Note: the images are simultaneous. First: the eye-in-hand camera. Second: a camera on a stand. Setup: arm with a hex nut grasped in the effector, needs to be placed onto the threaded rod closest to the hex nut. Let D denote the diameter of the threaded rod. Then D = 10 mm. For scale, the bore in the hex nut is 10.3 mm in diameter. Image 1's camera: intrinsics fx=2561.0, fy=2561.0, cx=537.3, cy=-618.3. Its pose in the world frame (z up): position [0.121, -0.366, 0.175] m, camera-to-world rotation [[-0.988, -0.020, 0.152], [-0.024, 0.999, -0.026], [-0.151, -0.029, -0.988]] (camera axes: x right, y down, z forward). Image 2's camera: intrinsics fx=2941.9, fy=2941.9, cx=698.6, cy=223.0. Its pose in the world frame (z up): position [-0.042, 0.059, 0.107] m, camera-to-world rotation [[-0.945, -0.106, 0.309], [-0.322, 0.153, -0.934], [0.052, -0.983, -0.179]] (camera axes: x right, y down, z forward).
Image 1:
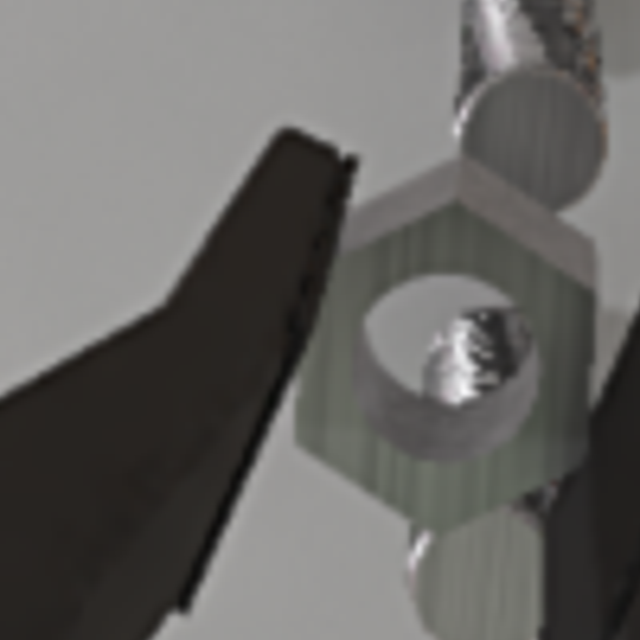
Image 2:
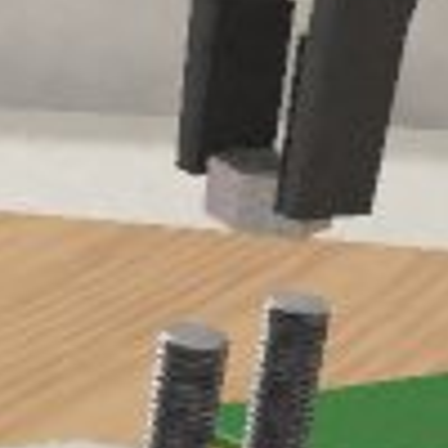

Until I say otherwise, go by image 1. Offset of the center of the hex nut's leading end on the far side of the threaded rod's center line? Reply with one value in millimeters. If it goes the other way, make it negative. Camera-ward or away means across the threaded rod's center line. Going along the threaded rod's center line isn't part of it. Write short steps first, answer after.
Image 1: leading end at (452, 311), threaded rod at (531, 144)
Image 2: leading end at (267, 220), threaded rod at (299, 300)
Let g be the gap along the axis, d the offset away from image 1's camera, and s the offset to the right in image 1
s ≈ -4.4 mm
In image 1 it looks 9.1 mm out along the axis: 0.27 g + 0.96 d + 0.05 s = 9.1
In image 2 it looks 10.5 mm out along the axis: 0.96 g - 0.26 d - 0.12 s = 10.5
Solving: g = 12.1 mm, d = 6.3 mm
=> 6.3
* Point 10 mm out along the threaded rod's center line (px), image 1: (532, 193)
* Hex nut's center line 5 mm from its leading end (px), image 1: (448, 344)
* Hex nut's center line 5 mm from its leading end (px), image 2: (271, 187)
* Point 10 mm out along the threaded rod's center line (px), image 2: (311, 235)
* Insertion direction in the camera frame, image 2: [-0.20, 0.95, 0.24]
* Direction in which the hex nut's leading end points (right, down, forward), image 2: [-0.17, 0.95, 0.25]
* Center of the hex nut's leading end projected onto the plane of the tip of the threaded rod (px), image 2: (253, 300)
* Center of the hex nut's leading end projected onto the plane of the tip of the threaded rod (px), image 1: (457, 243)

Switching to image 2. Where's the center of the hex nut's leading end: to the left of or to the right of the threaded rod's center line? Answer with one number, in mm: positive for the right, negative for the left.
-6.6

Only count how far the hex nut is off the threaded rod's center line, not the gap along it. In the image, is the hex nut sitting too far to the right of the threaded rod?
No
